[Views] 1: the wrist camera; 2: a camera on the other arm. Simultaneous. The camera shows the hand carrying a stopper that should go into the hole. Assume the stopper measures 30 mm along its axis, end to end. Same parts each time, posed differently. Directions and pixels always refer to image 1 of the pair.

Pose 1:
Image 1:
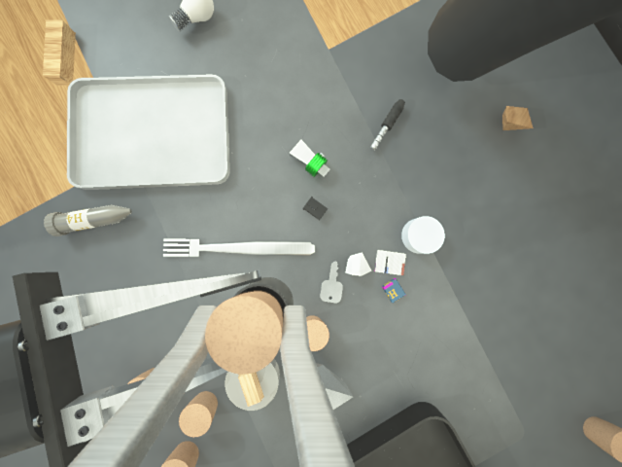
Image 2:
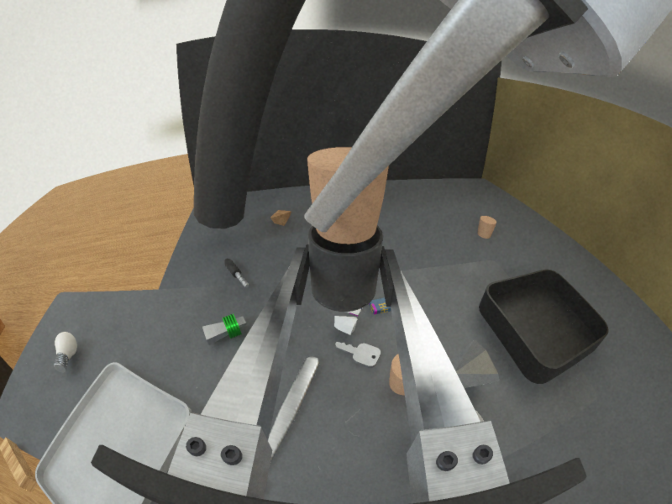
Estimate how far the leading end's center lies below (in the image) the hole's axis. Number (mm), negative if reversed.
0

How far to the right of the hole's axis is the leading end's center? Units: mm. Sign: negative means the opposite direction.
0
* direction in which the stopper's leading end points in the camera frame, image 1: [0.00, 0.06, 1.00]

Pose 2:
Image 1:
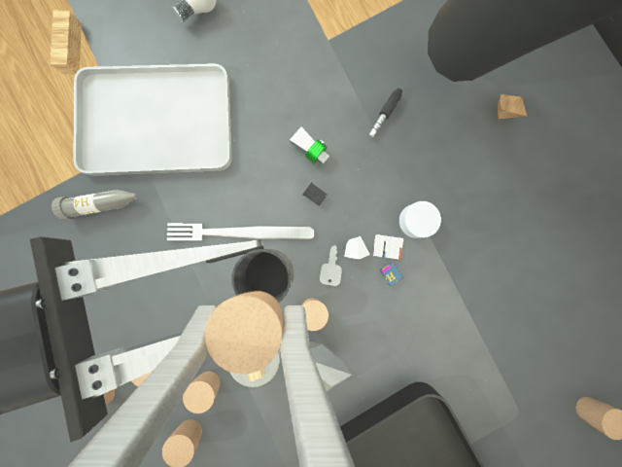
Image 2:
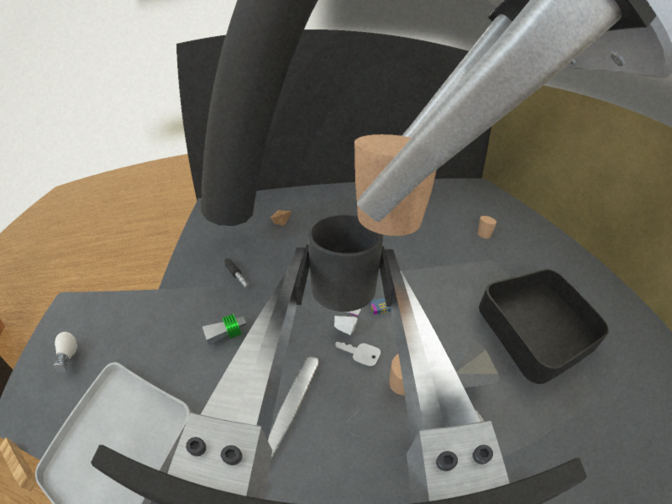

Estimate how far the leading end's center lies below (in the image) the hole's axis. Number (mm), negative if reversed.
18
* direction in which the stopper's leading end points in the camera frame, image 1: [0.00, 0.06, 1.00]

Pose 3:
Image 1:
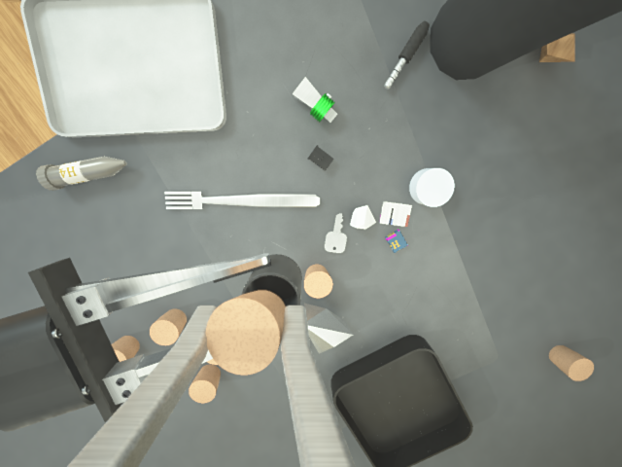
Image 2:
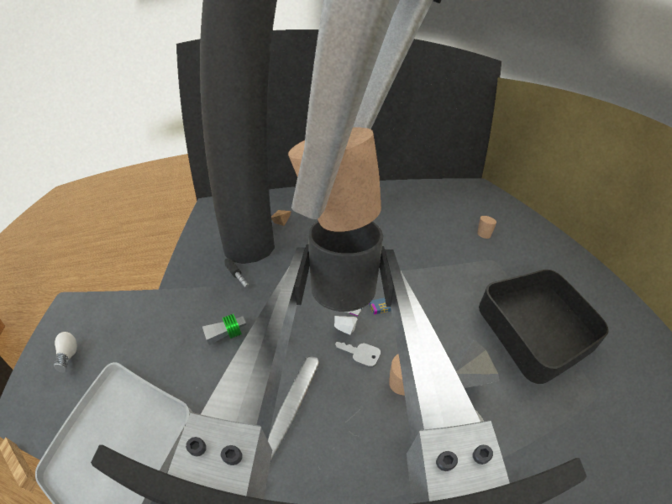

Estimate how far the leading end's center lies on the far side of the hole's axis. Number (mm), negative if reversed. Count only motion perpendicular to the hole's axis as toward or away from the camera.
3

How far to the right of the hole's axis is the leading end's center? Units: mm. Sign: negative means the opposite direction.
-2
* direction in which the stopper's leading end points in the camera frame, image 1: [0.10, 0.02, 0.99]
